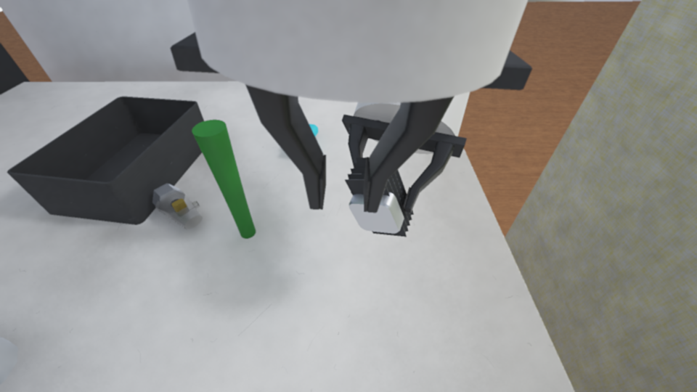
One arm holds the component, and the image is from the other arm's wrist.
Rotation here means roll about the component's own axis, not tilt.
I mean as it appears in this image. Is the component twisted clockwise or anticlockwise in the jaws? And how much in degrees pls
20.0° anticlockwise
